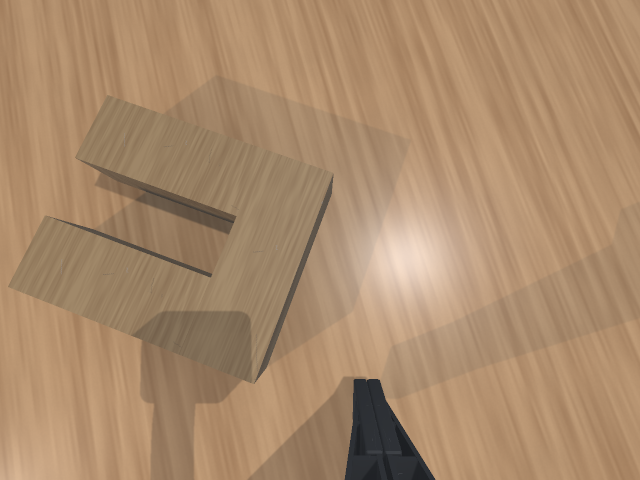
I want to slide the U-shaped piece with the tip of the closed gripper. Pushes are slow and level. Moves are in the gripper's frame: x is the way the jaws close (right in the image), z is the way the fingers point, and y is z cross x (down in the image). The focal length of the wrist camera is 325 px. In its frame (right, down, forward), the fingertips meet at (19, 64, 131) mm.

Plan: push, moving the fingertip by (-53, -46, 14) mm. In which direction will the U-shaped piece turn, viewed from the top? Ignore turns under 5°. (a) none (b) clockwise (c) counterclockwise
a

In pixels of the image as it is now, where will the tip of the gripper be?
(240, 278)
